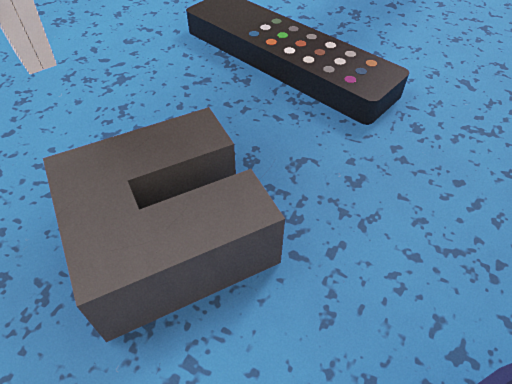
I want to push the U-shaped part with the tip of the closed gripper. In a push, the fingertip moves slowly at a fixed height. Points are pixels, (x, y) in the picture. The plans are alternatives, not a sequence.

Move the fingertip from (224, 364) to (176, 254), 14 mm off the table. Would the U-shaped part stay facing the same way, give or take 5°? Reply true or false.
true

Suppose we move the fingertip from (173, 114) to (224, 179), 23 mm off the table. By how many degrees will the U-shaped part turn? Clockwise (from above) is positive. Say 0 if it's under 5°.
36

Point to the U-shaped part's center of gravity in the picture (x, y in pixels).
(158, 213)
